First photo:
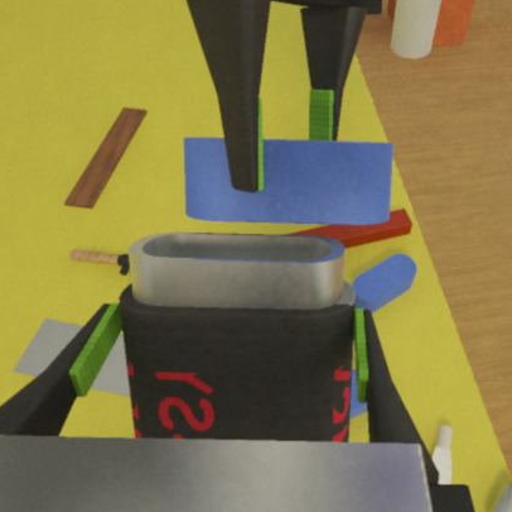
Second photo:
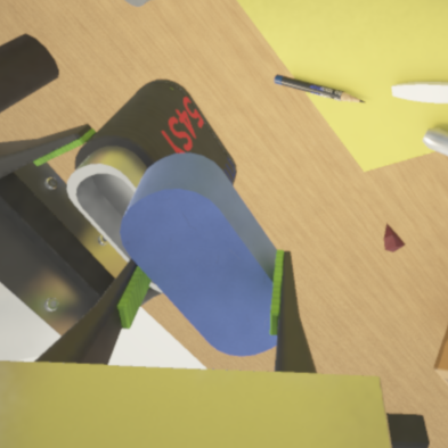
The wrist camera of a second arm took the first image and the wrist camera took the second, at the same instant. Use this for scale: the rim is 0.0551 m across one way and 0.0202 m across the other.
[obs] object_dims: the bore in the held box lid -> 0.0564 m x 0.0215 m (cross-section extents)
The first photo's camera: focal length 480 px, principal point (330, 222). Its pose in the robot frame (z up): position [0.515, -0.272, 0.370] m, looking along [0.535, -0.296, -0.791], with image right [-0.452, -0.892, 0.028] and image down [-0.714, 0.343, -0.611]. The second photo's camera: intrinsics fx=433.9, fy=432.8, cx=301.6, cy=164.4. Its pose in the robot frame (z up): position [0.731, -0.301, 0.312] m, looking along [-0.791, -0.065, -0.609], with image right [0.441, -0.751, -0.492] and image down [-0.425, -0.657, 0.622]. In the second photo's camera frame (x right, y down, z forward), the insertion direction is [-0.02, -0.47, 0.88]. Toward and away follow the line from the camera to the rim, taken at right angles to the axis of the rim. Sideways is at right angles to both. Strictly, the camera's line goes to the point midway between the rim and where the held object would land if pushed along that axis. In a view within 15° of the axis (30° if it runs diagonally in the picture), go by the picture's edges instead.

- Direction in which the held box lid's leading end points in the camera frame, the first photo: [-0.03, 0.98, 0.19]
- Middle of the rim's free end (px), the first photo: (238, 246)

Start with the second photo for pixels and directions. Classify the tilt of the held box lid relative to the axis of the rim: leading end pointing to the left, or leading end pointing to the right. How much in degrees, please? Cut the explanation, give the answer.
4° left

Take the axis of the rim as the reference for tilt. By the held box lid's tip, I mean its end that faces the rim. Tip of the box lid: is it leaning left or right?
Left.
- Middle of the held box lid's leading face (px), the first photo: (288, 215)
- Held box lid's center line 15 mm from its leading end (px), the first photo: (289, 165)
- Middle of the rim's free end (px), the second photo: (138, 234)
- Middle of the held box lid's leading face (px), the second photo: (218, 235)
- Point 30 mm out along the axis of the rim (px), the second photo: (101, 305)

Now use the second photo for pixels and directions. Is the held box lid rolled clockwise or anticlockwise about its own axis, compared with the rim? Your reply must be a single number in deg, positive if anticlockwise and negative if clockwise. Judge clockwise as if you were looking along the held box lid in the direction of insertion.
0
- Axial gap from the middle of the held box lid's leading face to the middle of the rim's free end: 2 mm
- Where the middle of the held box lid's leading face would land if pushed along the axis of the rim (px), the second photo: (218, 231)
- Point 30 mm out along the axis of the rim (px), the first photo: (235, 129)
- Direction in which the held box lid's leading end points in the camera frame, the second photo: [-0.12, -0.42, 0.90]

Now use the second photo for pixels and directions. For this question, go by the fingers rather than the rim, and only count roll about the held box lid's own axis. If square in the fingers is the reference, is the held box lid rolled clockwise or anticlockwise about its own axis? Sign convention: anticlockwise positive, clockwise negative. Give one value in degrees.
+30

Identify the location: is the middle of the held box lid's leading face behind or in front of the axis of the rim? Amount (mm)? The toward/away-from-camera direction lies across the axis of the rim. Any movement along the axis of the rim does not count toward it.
11 mm in front

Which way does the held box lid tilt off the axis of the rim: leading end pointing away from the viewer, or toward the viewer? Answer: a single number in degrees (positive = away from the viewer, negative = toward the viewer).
+5

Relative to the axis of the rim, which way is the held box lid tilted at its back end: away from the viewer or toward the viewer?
Toward
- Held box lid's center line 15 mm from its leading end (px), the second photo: (215, 264)
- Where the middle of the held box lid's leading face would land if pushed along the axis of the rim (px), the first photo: (288, 220)

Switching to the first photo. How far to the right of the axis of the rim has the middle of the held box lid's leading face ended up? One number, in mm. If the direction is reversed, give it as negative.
+14

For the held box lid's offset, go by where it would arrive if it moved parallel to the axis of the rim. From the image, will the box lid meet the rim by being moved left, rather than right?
Yes
